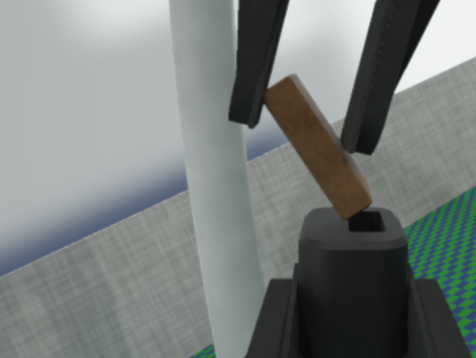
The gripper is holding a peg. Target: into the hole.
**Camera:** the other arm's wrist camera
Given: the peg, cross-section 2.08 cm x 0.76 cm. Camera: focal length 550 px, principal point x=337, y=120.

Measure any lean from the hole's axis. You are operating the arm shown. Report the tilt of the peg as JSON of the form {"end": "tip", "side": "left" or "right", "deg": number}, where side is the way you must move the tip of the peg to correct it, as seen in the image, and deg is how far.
{"end": "tip", "side": "left", "deg": 33.1}

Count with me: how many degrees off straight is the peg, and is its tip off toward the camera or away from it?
6.0 degrees, away from the camera.

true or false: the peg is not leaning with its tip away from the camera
false

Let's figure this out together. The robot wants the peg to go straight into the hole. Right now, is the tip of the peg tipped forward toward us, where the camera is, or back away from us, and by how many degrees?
Back away from us, 6.0 degrees.

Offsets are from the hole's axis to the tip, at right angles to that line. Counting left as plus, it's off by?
2 mm

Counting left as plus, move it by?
-2 mm

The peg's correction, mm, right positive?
2 mm

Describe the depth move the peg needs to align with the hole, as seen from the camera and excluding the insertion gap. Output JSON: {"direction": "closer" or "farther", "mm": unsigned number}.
{"direction": "farther", "mm": 3}

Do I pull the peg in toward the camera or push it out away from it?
Push it out away from the camera, 3 mm.

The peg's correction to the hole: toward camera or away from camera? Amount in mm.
Away from camera, 3 mm.
